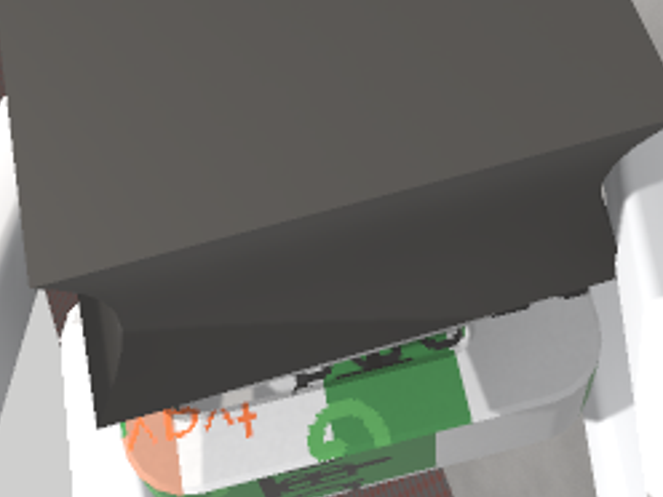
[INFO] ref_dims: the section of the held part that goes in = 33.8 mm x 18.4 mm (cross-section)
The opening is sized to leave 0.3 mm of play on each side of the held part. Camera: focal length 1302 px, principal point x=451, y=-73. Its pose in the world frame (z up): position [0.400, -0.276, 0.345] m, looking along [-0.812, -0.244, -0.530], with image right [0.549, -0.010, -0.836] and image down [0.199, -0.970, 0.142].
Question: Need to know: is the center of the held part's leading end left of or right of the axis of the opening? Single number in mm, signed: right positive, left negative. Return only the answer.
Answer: 4

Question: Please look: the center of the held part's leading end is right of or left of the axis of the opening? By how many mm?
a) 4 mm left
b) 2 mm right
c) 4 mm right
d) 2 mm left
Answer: c

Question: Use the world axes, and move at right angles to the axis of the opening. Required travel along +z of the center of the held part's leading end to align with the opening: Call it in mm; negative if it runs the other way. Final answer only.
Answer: 4

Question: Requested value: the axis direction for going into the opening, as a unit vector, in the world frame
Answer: [-0.54, -0.77, -0.34]

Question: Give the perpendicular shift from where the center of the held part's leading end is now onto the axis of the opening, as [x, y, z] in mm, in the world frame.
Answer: [-1.8, -0.5, 3.8]

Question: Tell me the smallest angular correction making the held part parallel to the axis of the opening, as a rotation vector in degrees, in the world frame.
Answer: [4, -2, -2]

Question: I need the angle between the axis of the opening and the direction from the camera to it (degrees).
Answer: 21.1

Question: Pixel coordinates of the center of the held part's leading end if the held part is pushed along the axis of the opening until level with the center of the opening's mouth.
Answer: x=343, y=293

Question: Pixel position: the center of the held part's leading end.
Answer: x=342, y=285

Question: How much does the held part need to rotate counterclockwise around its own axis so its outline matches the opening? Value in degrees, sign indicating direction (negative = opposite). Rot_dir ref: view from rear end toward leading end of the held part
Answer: -3.6

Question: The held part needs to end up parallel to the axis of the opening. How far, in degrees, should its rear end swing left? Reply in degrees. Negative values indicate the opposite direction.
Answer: 3.3

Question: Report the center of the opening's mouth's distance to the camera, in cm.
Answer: 16.0 cm

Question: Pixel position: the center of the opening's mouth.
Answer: x=308, y=300

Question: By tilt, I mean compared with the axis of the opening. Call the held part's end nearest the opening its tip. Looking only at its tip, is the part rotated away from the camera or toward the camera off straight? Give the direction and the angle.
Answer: Toward the camera, 3.2°

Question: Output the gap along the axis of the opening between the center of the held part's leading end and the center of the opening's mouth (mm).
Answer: 3

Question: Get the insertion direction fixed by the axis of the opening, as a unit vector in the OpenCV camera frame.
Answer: [0.00, 0.59, 0.81]
